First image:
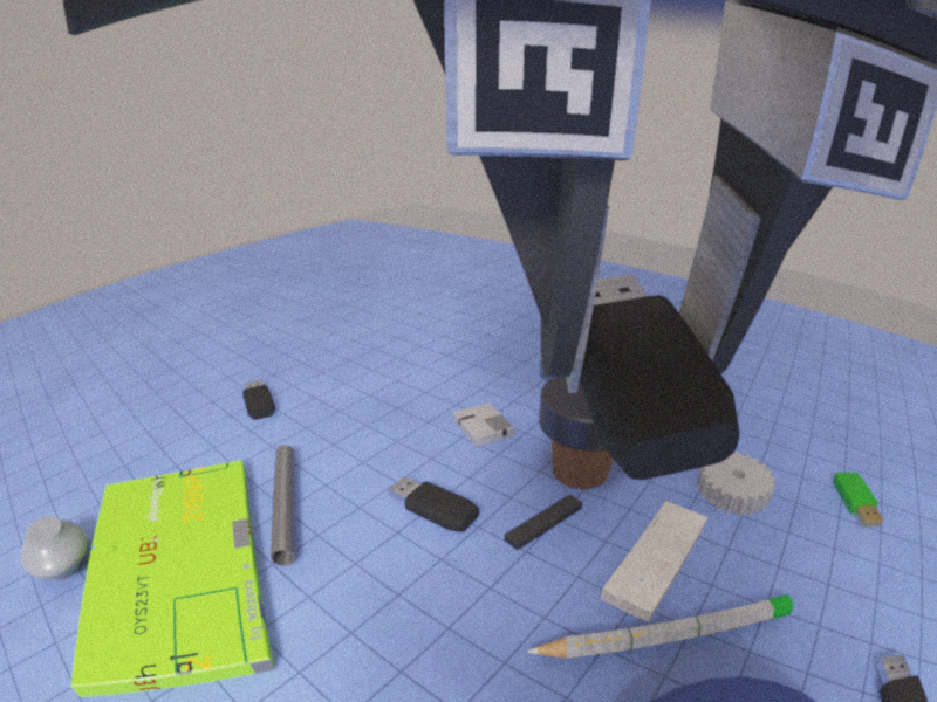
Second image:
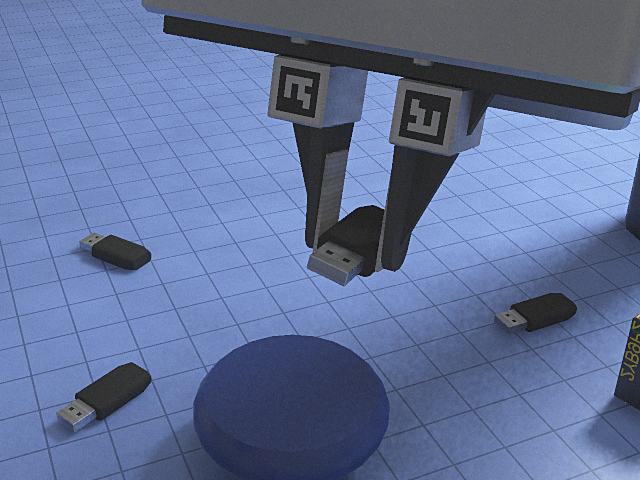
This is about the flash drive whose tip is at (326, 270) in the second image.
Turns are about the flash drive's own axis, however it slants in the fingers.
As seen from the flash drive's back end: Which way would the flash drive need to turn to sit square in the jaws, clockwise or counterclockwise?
clockwise
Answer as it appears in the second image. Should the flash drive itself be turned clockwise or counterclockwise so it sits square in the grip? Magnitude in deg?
counterclockwise, 11.0°
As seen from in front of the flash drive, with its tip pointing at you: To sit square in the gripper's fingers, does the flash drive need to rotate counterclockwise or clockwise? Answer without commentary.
counterclockwise
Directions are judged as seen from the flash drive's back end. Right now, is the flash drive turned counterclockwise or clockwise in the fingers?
counterclockwise
